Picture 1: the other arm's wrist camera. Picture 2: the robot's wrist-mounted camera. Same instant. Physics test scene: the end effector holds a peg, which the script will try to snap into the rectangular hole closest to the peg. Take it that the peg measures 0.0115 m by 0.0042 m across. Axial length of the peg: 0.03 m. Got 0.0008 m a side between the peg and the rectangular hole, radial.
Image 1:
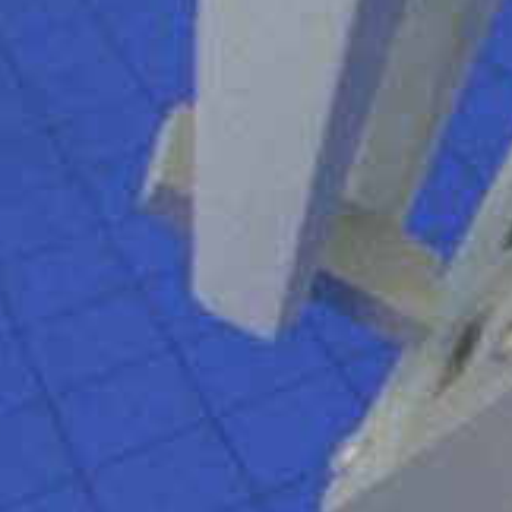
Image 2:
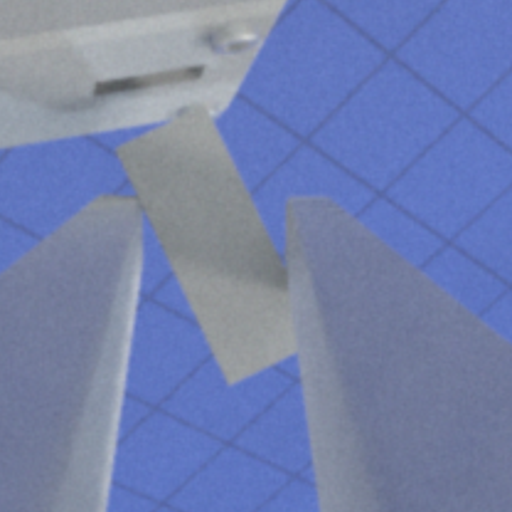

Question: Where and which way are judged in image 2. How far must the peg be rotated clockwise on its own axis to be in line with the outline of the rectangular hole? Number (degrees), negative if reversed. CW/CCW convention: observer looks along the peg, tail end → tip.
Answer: 8
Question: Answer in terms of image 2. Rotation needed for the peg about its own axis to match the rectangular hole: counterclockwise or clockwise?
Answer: clockwise
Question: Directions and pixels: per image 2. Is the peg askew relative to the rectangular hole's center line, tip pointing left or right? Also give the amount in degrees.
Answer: left, 14°
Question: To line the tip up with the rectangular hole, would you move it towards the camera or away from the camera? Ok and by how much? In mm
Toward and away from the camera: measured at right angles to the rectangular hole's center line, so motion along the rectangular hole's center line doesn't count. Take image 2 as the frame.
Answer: away, 1.8 mm
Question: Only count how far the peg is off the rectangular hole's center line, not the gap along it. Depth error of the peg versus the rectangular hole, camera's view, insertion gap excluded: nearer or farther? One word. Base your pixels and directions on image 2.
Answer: nearer
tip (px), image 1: [428, 303]
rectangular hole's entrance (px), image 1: [464, 349]
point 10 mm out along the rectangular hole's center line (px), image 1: [393, 290]
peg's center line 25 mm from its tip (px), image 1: [209, 181]
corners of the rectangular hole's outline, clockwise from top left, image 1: [468, 322], [499, 299], [460, 378], [429, 400]
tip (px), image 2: [160, 130]
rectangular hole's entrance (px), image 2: [148, 80]
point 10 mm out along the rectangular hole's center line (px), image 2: [165, 162]
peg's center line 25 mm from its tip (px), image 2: [255, 324]
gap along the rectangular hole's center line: 6.5 mm
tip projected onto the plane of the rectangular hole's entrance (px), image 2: [149, 76]
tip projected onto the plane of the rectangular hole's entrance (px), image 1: [474, 341]
